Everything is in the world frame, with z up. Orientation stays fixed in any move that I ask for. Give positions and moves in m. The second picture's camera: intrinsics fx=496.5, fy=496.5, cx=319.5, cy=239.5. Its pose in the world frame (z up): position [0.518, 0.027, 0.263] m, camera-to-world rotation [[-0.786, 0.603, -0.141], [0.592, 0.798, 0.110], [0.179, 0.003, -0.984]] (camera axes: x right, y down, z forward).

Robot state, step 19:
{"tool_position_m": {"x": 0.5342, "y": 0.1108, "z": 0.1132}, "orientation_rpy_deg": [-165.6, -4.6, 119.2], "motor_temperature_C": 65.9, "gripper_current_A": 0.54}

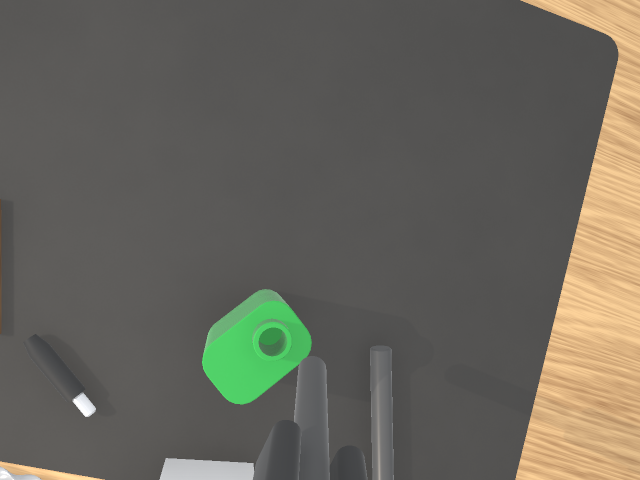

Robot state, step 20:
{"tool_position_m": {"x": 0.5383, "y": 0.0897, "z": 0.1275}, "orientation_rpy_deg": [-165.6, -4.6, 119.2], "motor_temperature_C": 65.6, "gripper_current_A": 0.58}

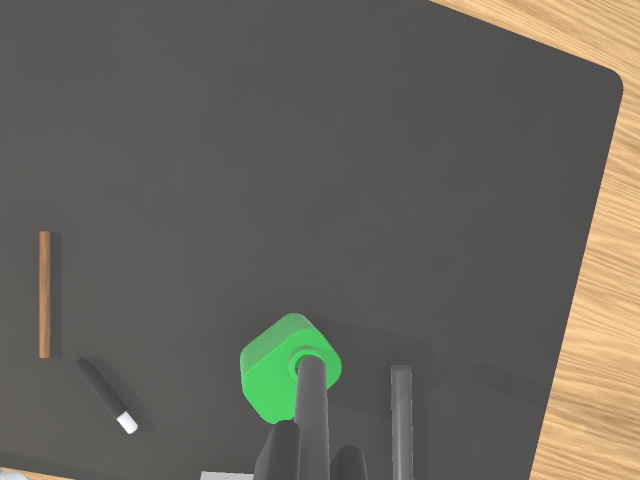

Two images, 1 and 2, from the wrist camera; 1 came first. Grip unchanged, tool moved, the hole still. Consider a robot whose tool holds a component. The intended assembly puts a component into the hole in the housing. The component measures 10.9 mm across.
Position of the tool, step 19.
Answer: {"x": 0.5342, "y": 0.1108, "z": 0.1132}
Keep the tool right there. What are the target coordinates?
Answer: {"x": 0.5383, "y": 0.0897, "z": 0.1275}
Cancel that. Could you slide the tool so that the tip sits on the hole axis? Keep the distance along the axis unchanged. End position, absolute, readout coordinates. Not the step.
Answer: {"x": 0.5401, "y": 0.0935, "z": 0.1275}
